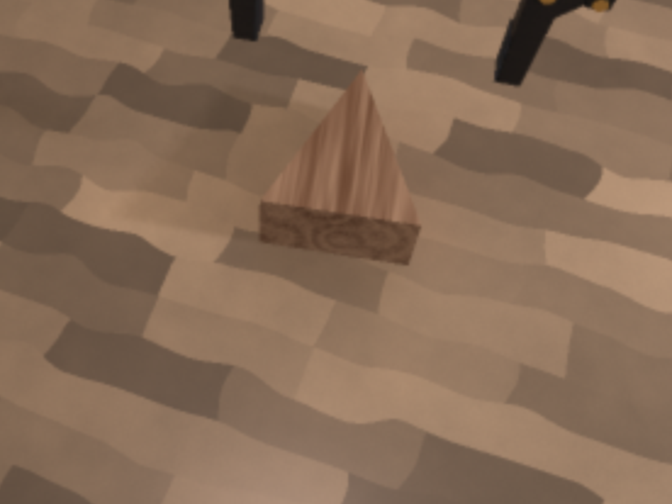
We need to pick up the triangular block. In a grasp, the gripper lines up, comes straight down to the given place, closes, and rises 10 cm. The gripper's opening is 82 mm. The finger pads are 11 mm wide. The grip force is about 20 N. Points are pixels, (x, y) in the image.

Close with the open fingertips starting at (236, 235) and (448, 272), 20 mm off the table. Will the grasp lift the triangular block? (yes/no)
no
